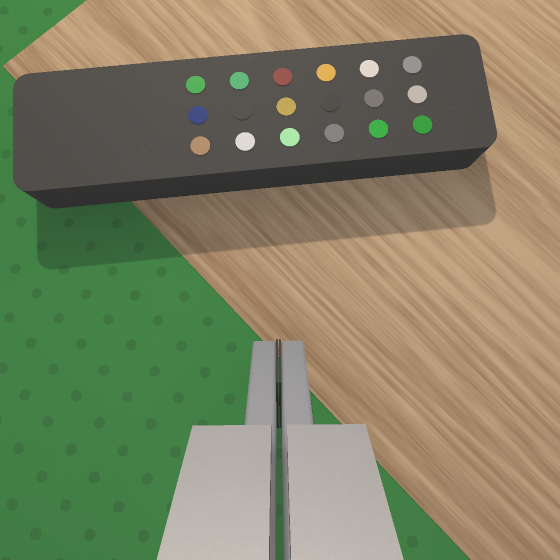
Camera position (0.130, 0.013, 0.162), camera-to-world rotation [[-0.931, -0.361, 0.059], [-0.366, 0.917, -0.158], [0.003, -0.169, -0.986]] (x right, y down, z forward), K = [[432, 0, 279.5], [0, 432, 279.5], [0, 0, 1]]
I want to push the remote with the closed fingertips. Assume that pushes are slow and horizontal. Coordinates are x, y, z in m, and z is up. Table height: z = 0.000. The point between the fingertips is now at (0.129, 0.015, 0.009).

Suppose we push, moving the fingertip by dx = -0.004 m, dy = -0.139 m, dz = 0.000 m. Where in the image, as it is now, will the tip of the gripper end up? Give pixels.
(416, 33)

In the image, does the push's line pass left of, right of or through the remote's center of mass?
Right of it

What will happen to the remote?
It slides, and turns counterclockwise by about 30° (seen from above).
